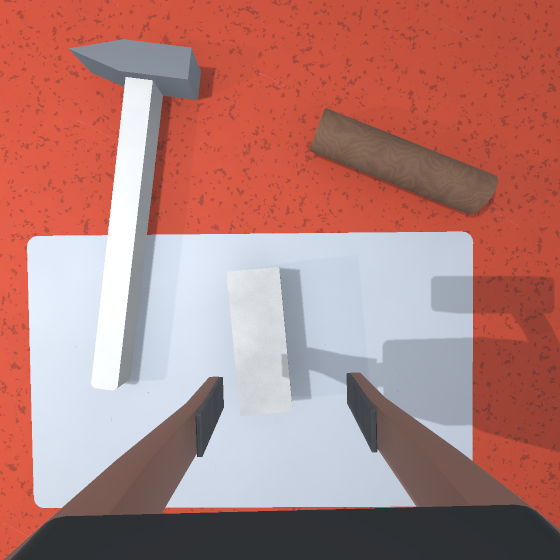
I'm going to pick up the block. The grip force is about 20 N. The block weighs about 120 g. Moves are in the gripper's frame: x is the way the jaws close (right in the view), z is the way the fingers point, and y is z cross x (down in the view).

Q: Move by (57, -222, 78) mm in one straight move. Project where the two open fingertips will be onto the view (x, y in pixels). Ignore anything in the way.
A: (307, 67) and (387, 64)

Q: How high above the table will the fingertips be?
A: 18 mm

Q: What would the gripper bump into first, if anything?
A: Nothing
